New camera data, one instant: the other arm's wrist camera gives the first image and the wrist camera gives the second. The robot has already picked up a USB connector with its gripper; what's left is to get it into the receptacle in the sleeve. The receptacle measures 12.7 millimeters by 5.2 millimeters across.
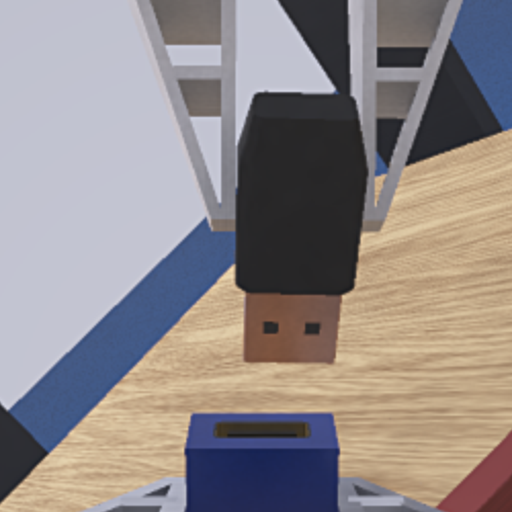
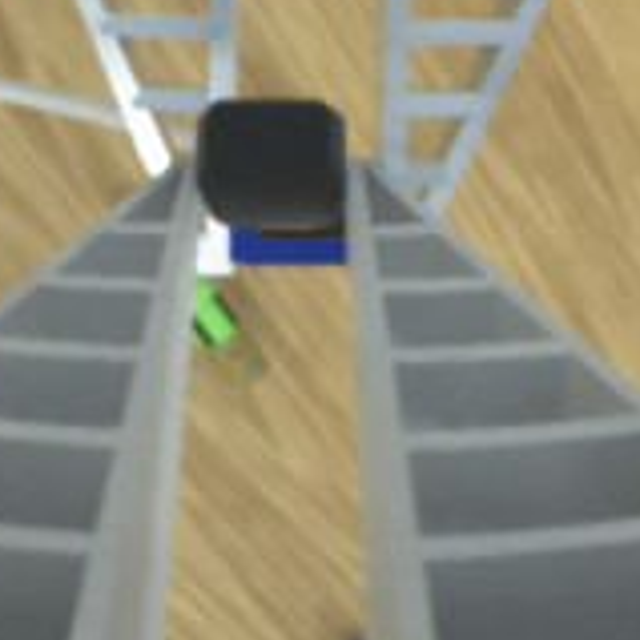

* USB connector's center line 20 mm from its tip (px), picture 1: (297, 216)
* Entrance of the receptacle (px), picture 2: (307, 217)
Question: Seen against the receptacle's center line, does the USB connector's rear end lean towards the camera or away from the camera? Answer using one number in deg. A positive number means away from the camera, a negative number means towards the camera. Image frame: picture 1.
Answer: -19
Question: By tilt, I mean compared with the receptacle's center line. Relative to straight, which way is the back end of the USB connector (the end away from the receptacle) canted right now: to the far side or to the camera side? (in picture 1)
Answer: Camera side
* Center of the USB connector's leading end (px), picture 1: (288, 354)
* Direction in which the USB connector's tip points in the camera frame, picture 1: [-0.04, 0.75, 0.66]
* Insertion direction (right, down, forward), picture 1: [0.00, 0.92, 0.39]
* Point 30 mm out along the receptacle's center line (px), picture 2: (313, 251)
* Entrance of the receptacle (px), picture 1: (262, 429)
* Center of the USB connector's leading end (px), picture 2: (280, 210)
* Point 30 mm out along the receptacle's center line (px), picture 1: (262, 210)
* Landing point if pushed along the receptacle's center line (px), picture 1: (287, 435)
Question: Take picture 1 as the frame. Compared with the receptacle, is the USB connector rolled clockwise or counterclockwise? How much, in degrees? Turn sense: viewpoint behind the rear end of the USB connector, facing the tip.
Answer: 1° counterclockwise
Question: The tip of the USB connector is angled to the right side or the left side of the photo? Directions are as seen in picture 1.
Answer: It is angled to the left side.
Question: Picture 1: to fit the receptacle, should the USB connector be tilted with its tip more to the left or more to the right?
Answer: right
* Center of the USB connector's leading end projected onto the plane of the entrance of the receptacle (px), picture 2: (280, 200)
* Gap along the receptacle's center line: 12 mm
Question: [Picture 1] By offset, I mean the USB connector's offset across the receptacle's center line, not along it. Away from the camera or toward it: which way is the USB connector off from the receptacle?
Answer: toward
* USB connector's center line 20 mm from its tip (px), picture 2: (273, 170)
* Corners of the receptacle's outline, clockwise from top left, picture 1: (217, 422), (306, 422), (308, 437), (215, 437)
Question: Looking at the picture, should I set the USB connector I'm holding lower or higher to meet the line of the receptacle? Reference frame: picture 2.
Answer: lower
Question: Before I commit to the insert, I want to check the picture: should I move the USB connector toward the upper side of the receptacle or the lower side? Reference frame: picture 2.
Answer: Move it toward the lower side in the picture.
